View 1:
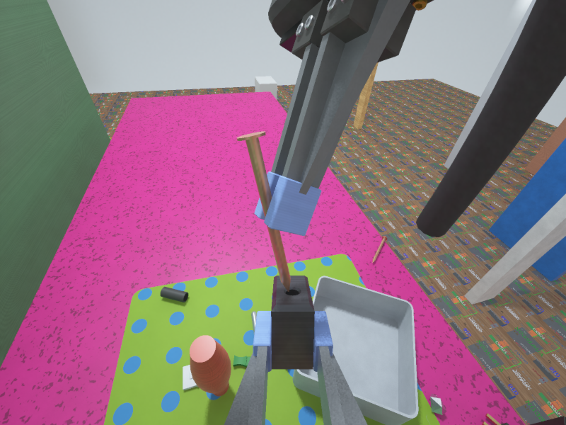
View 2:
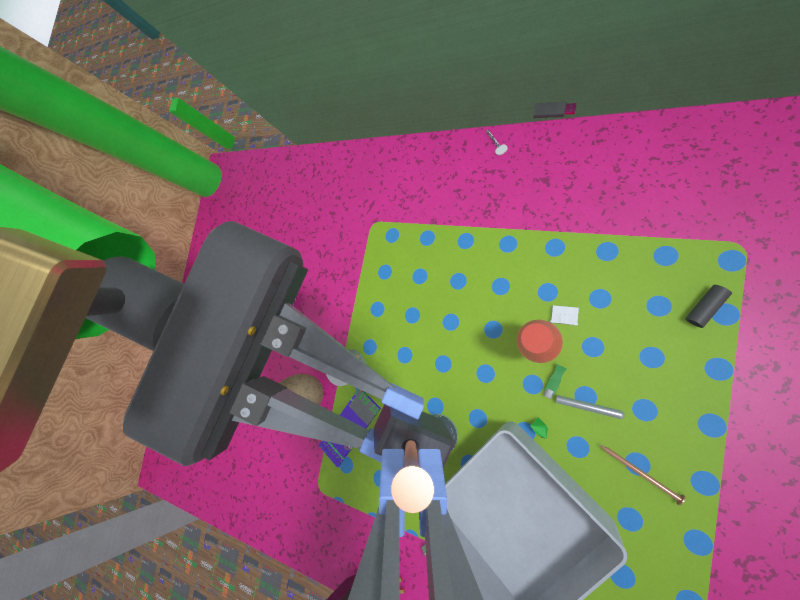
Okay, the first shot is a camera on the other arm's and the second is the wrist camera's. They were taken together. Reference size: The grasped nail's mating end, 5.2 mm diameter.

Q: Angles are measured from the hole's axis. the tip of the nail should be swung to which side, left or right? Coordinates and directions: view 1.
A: left
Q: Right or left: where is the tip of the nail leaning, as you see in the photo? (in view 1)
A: right
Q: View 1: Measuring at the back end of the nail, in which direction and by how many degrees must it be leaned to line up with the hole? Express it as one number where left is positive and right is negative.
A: -11°
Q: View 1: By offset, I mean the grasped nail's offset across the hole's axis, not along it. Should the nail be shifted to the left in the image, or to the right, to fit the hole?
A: It should be shifted to the right.
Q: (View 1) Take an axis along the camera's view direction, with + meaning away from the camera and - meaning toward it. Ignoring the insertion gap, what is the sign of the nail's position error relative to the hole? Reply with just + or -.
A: -
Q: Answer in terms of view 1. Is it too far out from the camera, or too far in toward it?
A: Too far in toward the camera, 0.9 mm.
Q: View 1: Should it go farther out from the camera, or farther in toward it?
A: Farther out from the camera, 0.9 mm.
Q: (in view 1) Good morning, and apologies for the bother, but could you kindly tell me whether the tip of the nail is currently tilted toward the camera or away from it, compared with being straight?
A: Away
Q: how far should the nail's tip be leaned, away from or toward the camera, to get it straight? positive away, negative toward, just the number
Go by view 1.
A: -13°
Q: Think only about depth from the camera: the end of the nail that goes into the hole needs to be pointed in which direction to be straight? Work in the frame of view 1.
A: Toward the camera
